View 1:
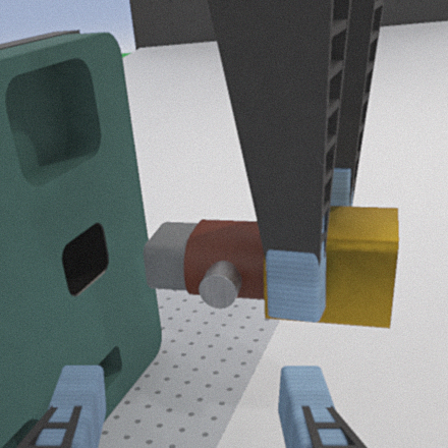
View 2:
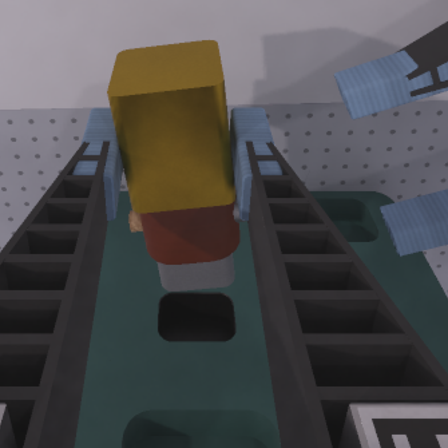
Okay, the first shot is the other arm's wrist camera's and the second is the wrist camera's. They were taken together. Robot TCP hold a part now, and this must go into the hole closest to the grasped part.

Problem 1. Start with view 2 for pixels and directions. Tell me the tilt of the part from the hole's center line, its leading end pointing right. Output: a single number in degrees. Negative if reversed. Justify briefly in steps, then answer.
Leading end at (198, 270)
50 mm back along its center line: (180, 156)
If it were straight, that would be at (200, 157)
The difference has a component of 20.6 px left
At about 3.17 px/mm, that's 20.6 / 3.17 = 6.5 mm
Its tail end leans asin(6.5 / 50) = 7° that way, so its leading end points right
=> +7
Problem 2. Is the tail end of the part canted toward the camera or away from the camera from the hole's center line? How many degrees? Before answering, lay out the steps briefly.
Leading end at (198, 270)
50 mm back along its center line: (180, 156)
If it were straight, that would be at (200, 157)
The difference has a component of 1.7 px away from the camera
At about 1.95 px/mm, that's 1.7 / 1.95 = 0.9 mm
Its tail end leans asin(0.9 / 50) = 1° that way, so its leading end points toward the camera
=> away, 1°
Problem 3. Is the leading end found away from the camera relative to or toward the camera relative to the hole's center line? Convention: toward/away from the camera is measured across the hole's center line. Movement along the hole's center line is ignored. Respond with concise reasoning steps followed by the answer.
View 2: leading end at (198, 270), hole at (196, 315)
View 1: leading end at (156, 254), hole at (86, 258)
Let g be the gap along the axis, d the offset away from view 2's camera, and s the offset to the right in view 2
s ≈ 0.2 mm
In view 2 it looks 14.5 mm out along the axis: 0.6 g + 0.8 d = 14.5
In view 1 it looks -4.3 mm across the axis (down is positive): 0.91 d + 0.42 s = -4.3
Solving: g = 30.6 mm, d = -4.8 mm
=> toward
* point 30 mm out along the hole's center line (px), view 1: (156, 265)
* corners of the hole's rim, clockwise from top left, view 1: (59, 250), (101, 219), (110, 266), (71, 300)
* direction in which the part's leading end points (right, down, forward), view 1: [-0.96, -0.07, 0.27]
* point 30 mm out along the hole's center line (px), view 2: (197, 261)
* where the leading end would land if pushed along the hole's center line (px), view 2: (196, 326)
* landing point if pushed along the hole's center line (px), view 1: (84, 247)
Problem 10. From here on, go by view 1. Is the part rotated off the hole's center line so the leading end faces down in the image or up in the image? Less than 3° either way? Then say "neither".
neither
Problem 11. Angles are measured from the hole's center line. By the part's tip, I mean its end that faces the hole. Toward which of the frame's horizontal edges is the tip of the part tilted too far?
Toward the bottom edge
